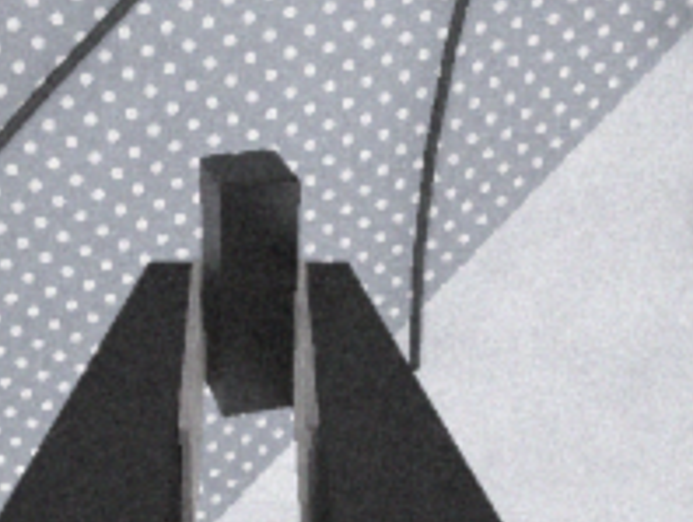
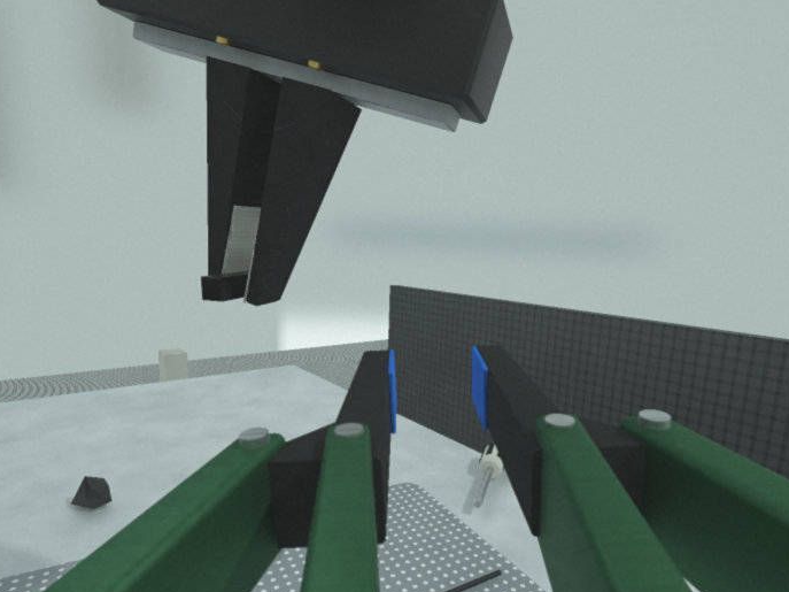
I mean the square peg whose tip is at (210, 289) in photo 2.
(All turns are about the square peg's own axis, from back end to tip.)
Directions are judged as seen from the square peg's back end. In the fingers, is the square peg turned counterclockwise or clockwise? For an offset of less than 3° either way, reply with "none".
Clockwise

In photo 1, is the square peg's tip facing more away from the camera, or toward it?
Toward

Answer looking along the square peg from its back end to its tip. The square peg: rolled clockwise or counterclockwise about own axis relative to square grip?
Clockwise

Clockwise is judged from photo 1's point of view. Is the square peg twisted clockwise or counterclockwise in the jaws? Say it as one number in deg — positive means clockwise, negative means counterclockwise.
-16
